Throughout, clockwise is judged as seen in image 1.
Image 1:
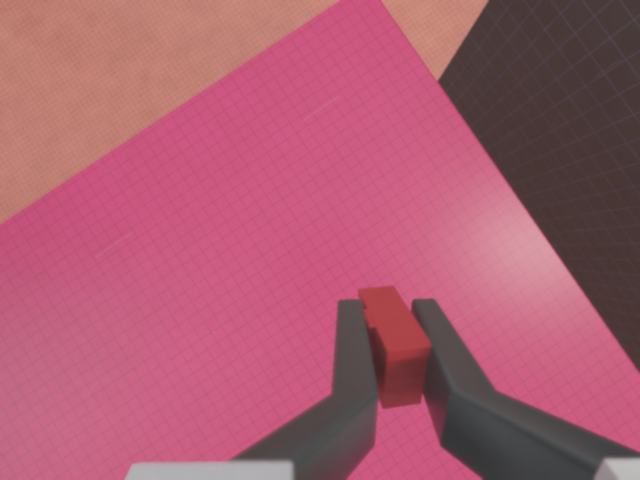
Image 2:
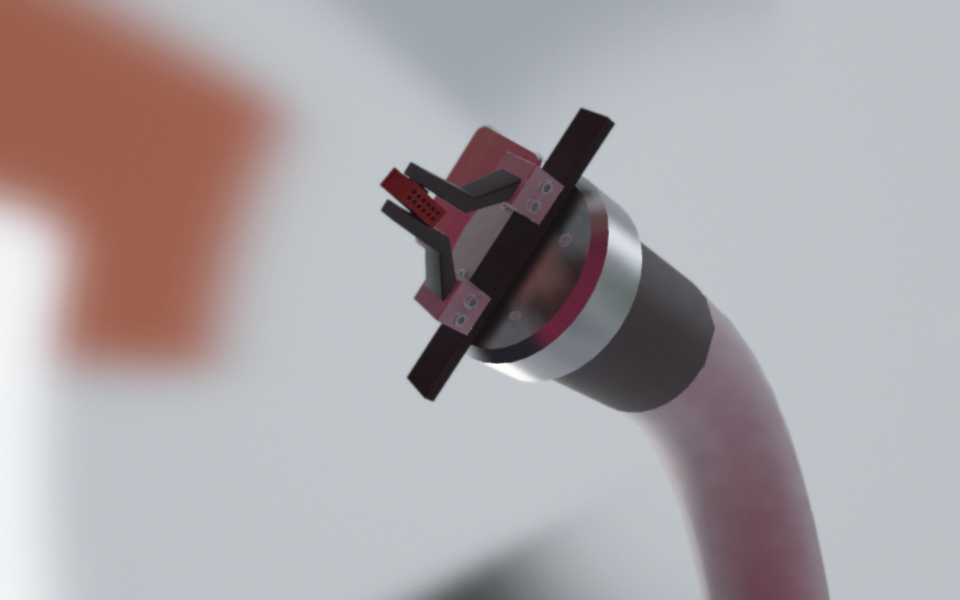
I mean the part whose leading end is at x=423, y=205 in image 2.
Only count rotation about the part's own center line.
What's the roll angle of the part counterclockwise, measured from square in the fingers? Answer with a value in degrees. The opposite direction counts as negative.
9
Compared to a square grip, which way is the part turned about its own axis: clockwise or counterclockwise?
counterclockwise
